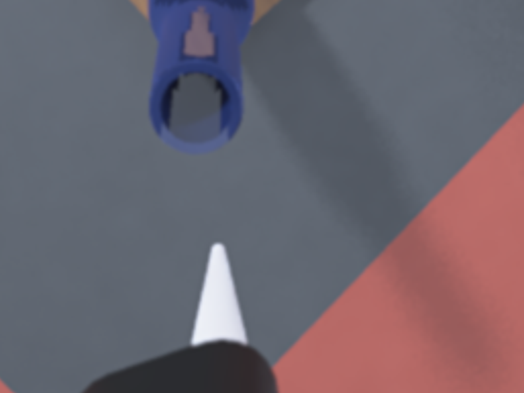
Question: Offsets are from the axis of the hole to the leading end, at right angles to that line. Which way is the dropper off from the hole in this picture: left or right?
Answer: right
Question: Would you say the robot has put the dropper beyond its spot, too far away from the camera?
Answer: Yes
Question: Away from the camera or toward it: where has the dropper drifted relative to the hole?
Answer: Away from it
